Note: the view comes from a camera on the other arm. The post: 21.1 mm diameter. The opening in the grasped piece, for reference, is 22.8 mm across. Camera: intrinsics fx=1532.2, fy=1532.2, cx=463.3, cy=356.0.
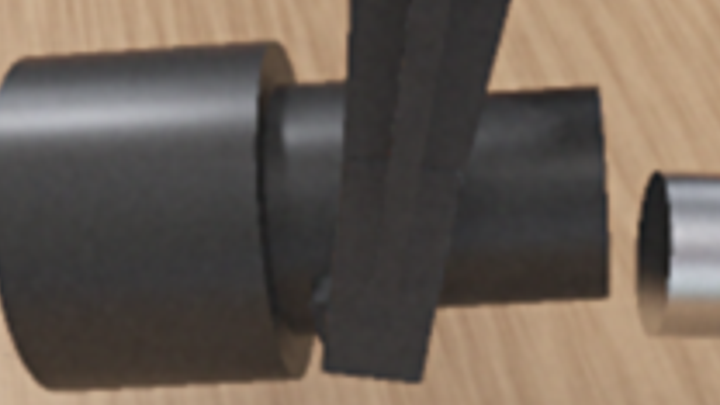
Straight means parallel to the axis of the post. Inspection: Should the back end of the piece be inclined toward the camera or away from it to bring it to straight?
The back end should be inclined 9° toward the camera.
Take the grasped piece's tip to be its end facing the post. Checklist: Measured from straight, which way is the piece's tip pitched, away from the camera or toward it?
The tip is pitched 9° toward the camera.
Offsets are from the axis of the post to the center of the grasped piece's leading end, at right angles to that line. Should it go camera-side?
Yes.
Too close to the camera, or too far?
Too far.
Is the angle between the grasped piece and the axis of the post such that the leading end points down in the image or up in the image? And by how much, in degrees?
Up, 5°
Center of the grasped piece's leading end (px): [604, 192]
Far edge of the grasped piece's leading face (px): [601, 193]
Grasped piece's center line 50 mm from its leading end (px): [236, 214]
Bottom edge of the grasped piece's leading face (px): [610, 299]
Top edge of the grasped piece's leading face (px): [599, 84]
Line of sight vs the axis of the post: 77°
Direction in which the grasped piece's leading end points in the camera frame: [1.00, -0.05, -0.06]
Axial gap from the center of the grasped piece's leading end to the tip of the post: 3.8 mm
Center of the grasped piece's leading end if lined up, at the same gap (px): [623, 252]
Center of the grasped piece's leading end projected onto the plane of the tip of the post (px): [632, 193]
